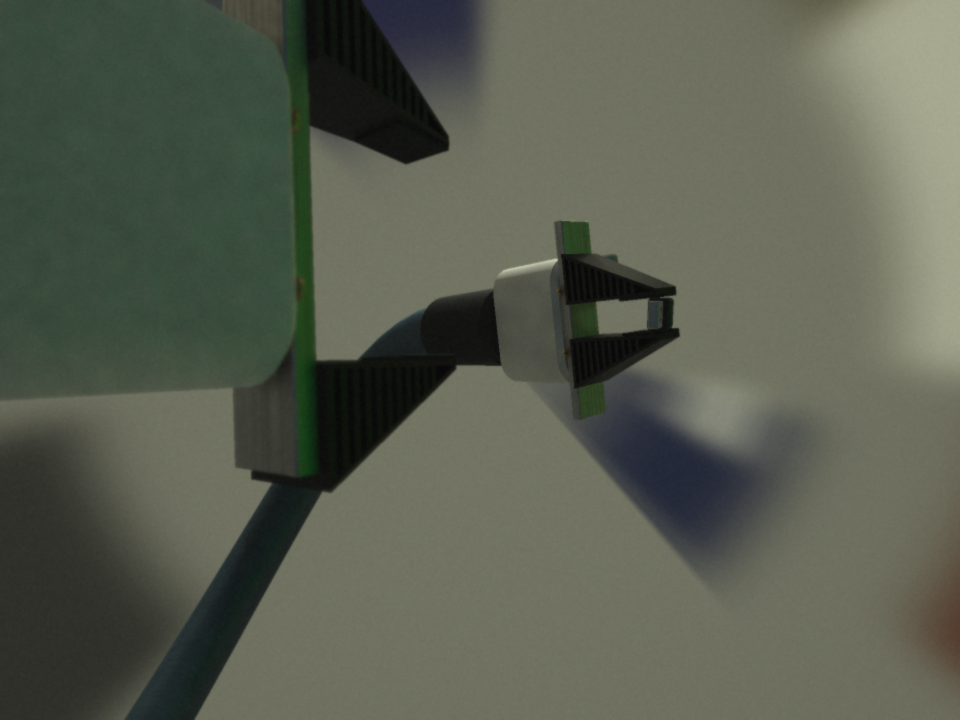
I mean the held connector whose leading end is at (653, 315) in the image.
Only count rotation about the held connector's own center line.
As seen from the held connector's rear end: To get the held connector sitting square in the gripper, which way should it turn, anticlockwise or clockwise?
clockwise
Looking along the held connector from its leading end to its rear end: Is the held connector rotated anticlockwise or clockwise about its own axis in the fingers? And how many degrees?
7.0° clockwise
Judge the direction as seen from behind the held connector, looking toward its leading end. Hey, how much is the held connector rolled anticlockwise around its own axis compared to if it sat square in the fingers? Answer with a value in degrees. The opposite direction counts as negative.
7.0
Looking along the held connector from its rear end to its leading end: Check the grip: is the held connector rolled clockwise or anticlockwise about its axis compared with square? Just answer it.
anticlockwise
